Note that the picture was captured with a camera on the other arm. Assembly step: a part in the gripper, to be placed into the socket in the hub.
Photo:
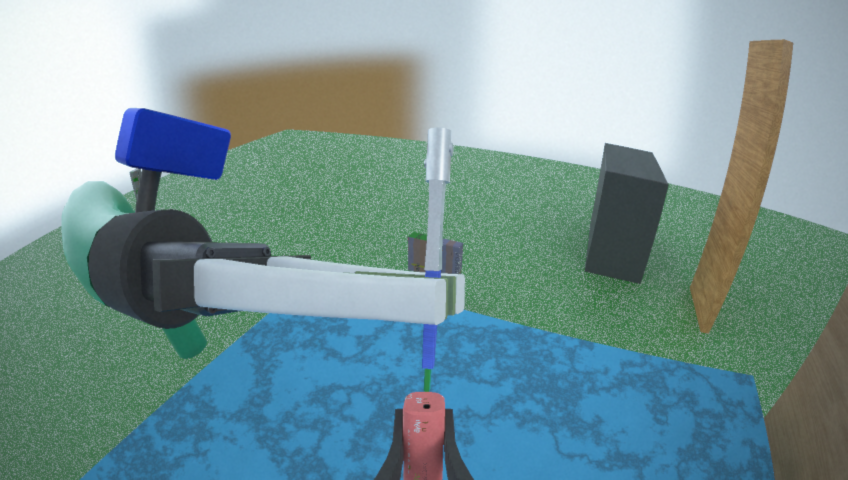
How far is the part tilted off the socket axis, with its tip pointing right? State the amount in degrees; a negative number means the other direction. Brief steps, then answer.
Tip at (426, 390)
50 mm back along its center line: (434, 242)
If it were straight, that would be at (429, 242)
The difference has a component of 5.5 px right
At about 3.11 px/mm, that's 5.5 / 3.11 = 1.8 mm
Its rear end leans asin(1.8 / 50) = 2° that way, so its tip points left
Answer: -2
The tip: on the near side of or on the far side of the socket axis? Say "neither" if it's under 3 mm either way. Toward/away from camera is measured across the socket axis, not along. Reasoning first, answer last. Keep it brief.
Tip at (426, 390), socket at (426, 406)
Gap along the axis ≈ 7.9 mm
Pushed straight in, it lands at (426, 410)
Its miss has a component of 4.3 px to the near side
Scale that way ≈ 1.16 px/mm
Offset = 4.3 / 1.16 = 3.7 mm
Answer: near side
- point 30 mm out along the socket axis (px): (428, 325)
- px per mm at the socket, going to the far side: 1.1
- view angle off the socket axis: 66°
